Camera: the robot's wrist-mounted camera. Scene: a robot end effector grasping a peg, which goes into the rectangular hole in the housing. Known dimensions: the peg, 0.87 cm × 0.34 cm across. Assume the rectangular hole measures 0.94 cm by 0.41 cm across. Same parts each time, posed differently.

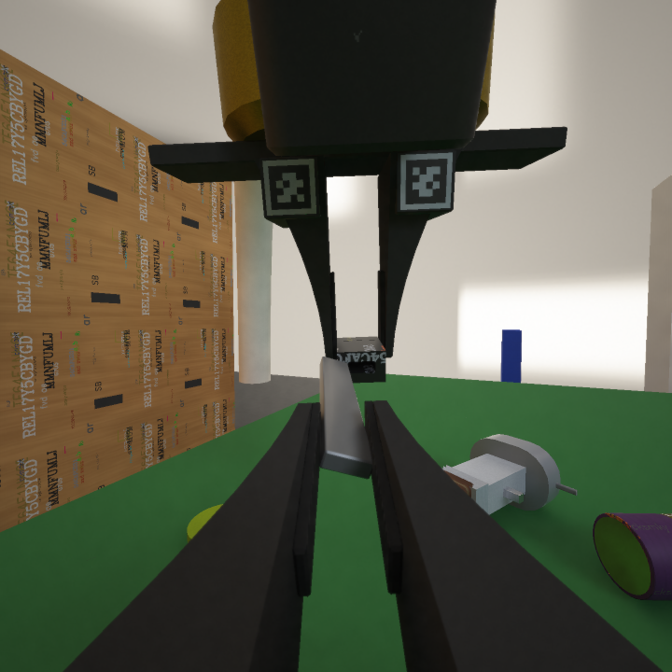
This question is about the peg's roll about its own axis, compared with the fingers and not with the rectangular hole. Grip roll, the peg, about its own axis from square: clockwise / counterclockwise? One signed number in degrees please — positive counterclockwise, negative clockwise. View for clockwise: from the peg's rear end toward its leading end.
-20
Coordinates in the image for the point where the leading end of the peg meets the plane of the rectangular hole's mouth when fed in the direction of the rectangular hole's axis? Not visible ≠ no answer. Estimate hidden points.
[333, 363]

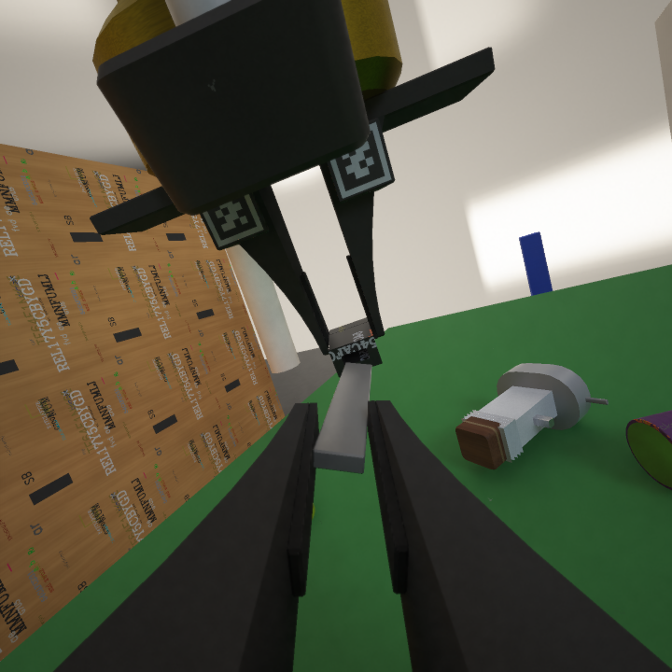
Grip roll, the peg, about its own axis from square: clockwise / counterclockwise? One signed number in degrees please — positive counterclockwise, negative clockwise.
-5
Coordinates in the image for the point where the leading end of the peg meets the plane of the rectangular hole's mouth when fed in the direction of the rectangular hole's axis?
[357, 361]

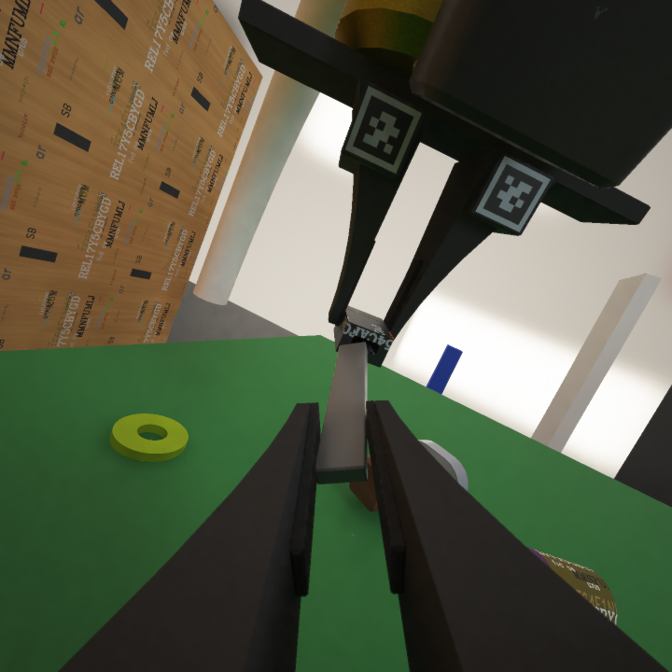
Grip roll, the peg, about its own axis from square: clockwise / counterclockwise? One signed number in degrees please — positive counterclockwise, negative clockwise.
8
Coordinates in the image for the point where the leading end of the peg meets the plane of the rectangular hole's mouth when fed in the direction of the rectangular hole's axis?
[353, 347]

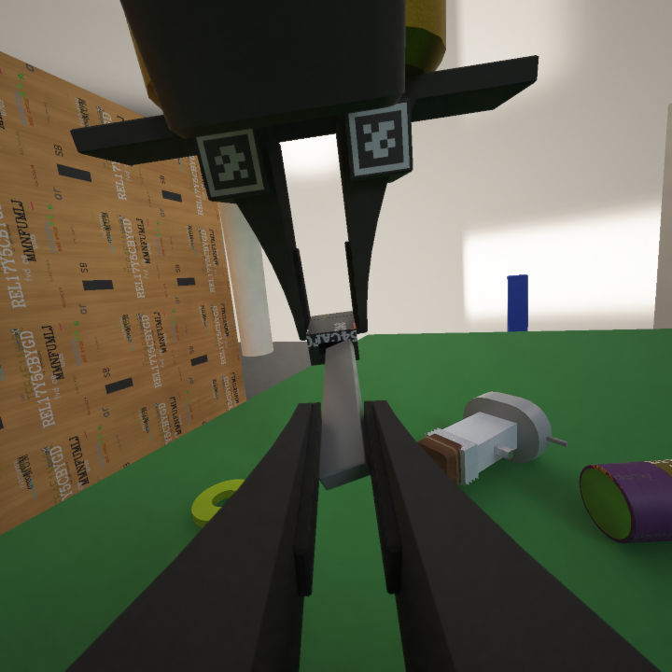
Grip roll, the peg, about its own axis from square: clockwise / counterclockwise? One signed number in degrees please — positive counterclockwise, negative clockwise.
23
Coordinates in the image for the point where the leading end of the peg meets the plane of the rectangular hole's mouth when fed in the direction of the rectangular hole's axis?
[339, 347]

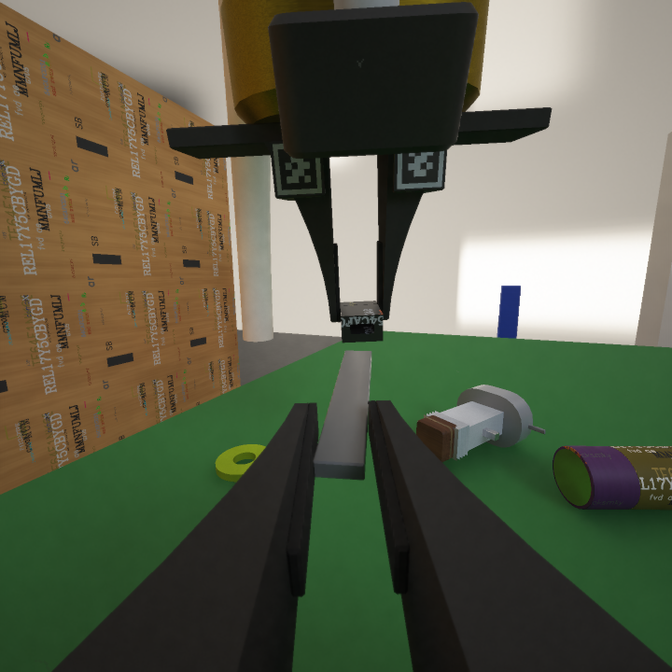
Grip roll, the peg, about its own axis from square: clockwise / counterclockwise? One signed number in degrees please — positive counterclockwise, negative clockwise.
0
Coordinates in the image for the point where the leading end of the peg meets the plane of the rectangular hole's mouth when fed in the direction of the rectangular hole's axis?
[354, 333]

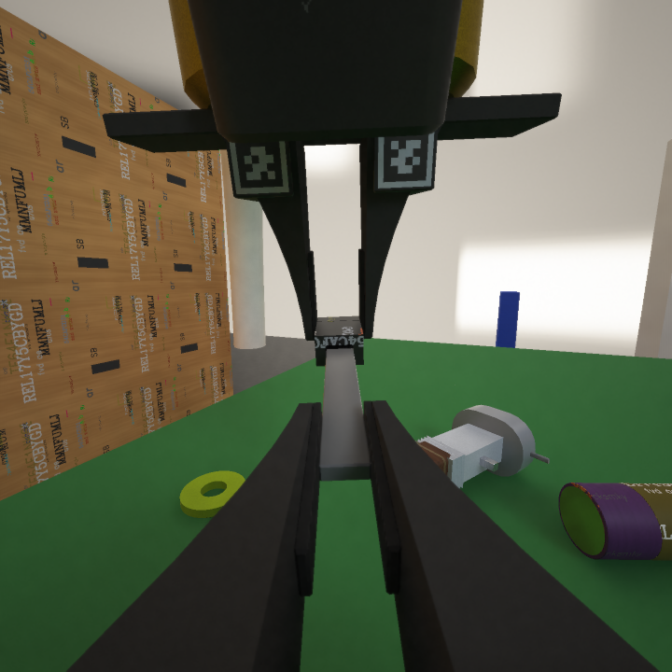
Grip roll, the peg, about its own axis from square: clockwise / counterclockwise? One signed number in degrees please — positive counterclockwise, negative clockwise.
0
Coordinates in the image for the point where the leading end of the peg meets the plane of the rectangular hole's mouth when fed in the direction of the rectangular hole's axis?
[339, 350]
